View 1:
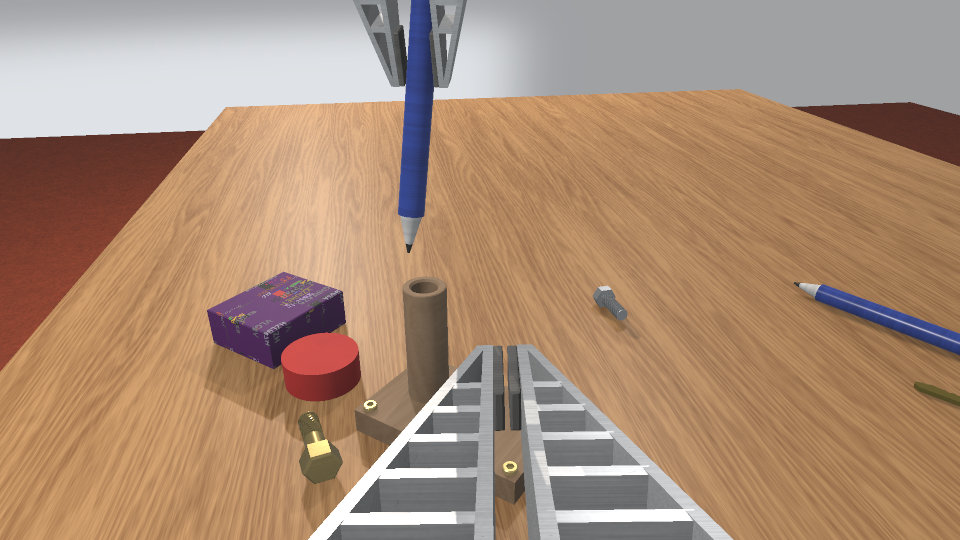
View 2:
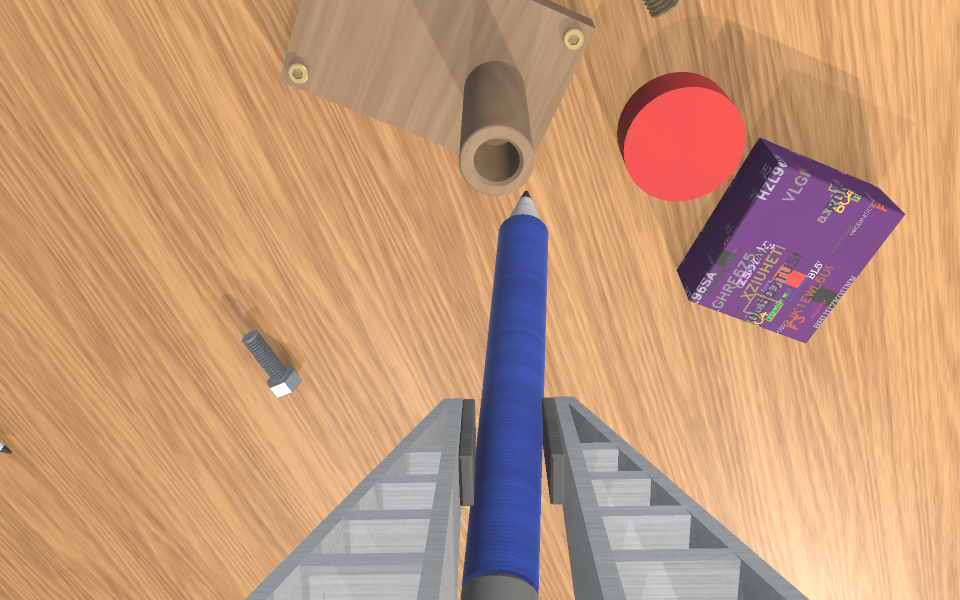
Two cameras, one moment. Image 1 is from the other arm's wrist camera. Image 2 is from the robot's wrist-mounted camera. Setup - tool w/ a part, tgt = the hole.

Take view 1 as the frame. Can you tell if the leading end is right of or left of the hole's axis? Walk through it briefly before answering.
Leading end at (408, 252), hole at (424, 286)
Gap along the axis ≈ 15.8 mm
Pushed straight in, it lands at (410, 283)
Its miss has a component of 14.2 px left
Scale that way ≈ 2.14 px/mm
Offset = 14.2 / 2.14 = 6.6 mm
Answer: Left
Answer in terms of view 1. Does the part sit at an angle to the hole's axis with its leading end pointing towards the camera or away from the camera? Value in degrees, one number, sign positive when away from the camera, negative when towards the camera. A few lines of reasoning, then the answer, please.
If it were straight, the part would be seen about 65° from end-on
It's seen about 73° from end-on
Its back end leans 73 - 65 = 8° away from the camera, so its leading end points towards the camera
Answer: -8
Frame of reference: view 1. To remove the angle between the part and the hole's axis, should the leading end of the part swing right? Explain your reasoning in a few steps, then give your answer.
Leading end at (408, 252)
50 mm back along its center line: (416, 143)
If it were straight, that would be at (402, 145)
The difference has a component of 13.4 px right
At about 2.33 px/mm, that's 13.4 / 2.33 = 5.8 mm
Its back end leans asin(5.8 / 50) = 7° that way, so its leading end points left
Answer: Yes
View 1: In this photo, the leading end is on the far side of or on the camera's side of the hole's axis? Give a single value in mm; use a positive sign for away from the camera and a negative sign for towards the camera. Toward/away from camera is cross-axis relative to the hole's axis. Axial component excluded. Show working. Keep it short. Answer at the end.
View 1: leading end at (408, 252), hole at (424, 286)
View 2: leading end at (526, 192), hole at (496, 161)
Let g be the gap along the axis, d the offset away from view 1's camera, and s the offset to the right in view 1
s ≈ -6.6 mm
In view 1 it looks 15.7 mm out along the axis: 0.89 g + 0.46 d + 0.01 s = 15.7
In view 2 it looks 8.0 mm out along the axis: 0.38 g + 0.9 d + 0.22 s = 8.0
Solving: g = 15.7 mm, d = 3.9 mm
Answer: 3.9
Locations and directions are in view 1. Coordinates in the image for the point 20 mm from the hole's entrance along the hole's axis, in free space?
(422, 247)
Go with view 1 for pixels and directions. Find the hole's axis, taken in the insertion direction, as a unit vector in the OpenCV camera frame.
[0.00, 0.90, 0.44]
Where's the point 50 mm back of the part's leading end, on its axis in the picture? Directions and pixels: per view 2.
(517, 326)
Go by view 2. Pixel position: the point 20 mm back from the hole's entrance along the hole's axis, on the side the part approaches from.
(497, 192)
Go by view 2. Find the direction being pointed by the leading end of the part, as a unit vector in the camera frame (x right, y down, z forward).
[0.08, -0.66, 0.74]
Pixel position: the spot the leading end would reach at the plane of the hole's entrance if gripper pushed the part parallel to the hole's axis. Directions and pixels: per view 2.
(523, 168)
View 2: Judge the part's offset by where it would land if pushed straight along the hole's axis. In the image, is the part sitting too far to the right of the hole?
Yes
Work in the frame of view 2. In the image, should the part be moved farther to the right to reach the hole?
No
